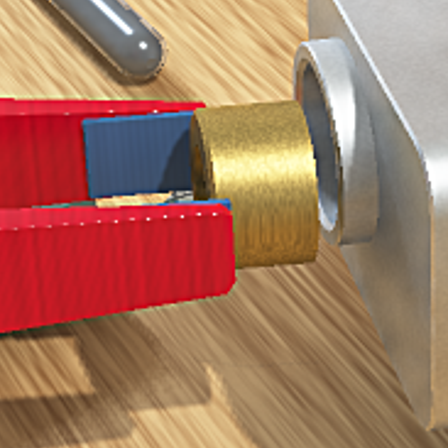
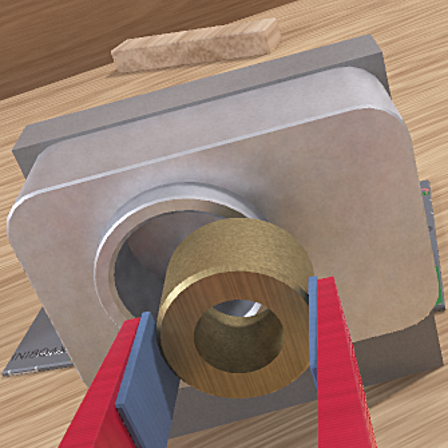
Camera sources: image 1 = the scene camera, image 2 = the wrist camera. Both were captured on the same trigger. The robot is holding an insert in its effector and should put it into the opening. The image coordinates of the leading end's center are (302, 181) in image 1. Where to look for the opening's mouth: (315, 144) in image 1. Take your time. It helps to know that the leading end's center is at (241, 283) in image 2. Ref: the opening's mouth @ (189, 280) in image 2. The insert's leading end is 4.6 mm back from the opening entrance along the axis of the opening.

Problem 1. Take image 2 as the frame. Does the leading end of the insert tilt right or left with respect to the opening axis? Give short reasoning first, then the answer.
Leading end at (241, 283)
10 mm back along its center line: (240, 313)
If it were straight, that would be at (242, 314)
The difference has a component of 2.7 px left
At about 5.81 px/mm, that's 2.7 / 5.81 = 0.5 mm
Its rear end leans asin(0.5 / 10) = 3° that way, so its leading end points right
So: right

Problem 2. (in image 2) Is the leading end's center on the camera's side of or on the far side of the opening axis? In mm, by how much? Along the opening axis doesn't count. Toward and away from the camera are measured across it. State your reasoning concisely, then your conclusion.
Image 2: leading end at (241, 283), opening at (189, 280)
Image 1: leading end at (302, 181), opening at (315, 144)
Let g be the gap along the axis, d the offset away from image 2's camera, and s the offset to the right in image 2
s ≈ 9.5 mm
In image 2 it looks 0.2 mm out along the axis: 0.54 g + 0.84 d - 0.05 s = 0.2
In image 1 it looks 3.1 mm out along the axis: 0.98 g + 0.14 d - 0.12 s = 3.1
Solving: g = 4.6 mm, d = -2.2 mm
So: camera's side, 2.2 mm

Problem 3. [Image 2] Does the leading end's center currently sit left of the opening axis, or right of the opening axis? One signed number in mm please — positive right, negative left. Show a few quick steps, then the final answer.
Leading end at (241, 283), opening at (189, 280)
Gap along the axis ≈ 4.6 mm
Pushed straight in, it lands at (240, 270)
Its miss has a component of 50.7 px right
Scale that way ≈ 5.34 px/mm
Offset = 50.7 / 5.34 = 9.5 mm
So: 9.5

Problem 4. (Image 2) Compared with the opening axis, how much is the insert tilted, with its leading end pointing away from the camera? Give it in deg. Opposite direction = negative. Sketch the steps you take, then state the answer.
If it were straight, the insert would be seen about 33° from end-on
It's seen about 32° from end-on
Its rear end leans 33 - 32 = 1° towards the camera, so its leading end points away from the camera
So: 1
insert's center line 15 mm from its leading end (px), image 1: (213, 188)
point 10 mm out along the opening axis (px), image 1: (258, 151)
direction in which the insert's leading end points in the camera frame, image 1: [1.00, -0.08, -0.02]
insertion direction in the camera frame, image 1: [0.99, -0.13, 0.00]
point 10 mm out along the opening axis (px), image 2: (188, 310)
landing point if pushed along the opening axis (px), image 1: (330, 177)
